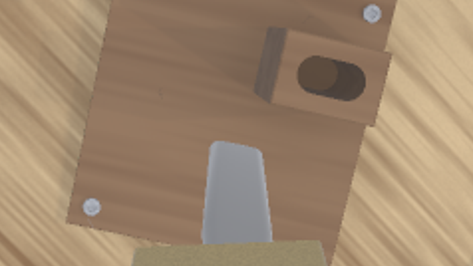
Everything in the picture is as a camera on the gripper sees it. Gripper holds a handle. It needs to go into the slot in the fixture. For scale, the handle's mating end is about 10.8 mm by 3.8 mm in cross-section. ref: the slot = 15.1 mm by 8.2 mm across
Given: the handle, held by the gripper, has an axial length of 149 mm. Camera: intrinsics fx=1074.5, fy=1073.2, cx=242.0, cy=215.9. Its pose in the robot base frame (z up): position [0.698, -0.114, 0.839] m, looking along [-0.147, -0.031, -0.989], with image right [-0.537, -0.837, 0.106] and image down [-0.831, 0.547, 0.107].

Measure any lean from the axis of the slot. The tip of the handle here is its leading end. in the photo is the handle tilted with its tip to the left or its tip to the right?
right

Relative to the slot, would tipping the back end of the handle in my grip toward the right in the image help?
Yes

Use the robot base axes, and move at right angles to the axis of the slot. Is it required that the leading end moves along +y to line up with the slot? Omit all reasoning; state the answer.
no

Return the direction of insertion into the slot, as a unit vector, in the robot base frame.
[0.06, -0.06, -1.00]

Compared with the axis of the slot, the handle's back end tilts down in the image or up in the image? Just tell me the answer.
down

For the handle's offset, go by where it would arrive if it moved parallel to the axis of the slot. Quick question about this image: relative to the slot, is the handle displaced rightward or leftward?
It's displaced leftward.

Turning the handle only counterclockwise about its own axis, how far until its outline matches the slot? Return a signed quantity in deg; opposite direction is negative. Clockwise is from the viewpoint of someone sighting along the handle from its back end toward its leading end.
-1

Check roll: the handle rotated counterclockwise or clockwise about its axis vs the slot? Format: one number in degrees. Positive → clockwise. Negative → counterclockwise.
-1

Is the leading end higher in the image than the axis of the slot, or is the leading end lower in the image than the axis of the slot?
lower
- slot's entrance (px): (331, 78)
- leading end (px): (236, 149)
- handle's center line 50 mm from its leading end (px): (237, 216)
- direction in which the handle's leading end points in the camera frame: [-0.01, -0.28, 0.96]

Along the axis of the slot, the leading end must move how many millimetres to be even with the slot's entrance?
Hard to tell when looking along the axis: roughly 6 to 30 mm. A look from the side would help.
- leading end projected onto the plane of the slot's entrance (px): (231, 142)
